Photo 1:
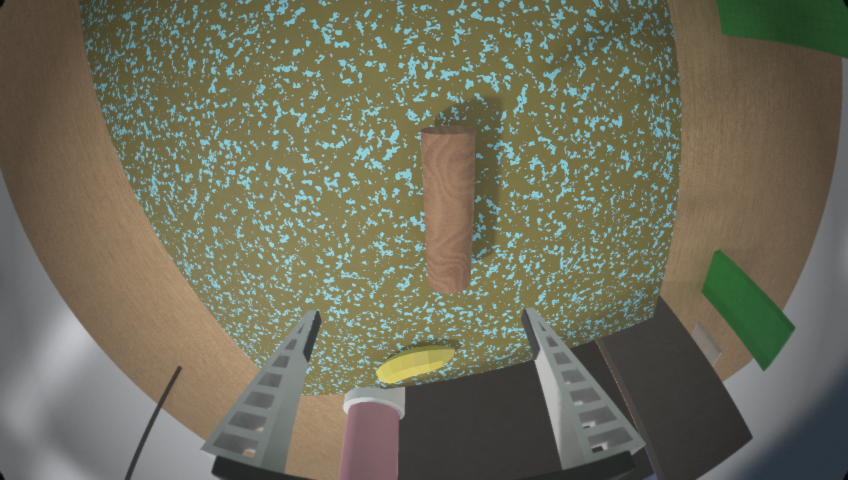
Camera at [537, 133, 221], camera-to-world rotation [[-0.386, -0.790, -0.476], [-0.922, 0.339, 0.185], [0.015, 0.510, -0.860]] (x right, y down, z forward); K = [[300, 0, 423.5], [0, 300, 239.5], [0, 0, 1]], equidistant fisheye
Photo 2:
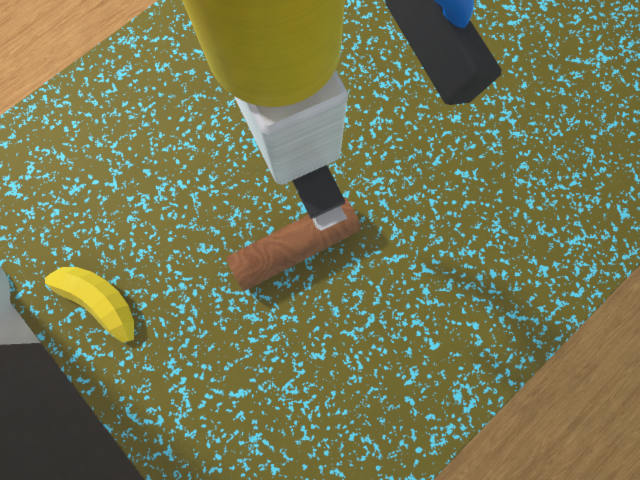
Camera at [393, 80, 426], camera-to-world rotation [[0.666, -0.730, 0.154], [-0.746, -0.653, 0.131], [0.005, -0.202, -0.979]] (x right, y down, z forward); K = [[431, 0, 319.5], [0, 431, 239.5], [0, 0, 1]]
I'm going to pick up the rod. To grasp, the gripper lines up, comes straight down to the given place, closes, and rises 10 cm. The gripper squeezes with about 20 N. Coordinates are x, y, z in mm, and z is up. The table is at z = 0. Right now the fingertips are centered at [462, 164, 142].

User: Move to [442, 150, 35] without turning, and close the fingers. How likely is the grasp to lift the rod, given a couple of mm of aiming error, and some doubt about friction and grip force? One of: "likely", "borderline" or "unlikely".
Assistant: unlikely

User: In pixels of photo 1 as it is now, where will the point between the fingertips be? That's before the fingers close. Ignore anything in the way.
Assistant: [450, 219]

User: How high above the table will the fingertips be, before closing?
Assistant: 35 mm

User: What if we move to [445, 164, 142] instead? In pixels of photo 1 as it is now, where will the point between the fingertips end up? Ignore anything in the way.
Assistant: [437, 344]

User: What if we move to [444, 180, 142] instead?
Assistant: [404, 353]

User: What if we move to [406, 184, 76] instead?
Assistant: [425, 309]

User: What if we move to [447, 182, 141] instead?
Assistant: [397, 350]

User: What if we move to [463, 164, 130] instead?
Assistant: [419, 294]

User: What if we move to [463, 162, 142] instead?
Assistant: [426, 314]

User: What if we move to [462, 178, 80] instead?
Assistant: [397, 244]

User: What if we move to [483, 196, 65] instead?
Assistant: [355, 212]
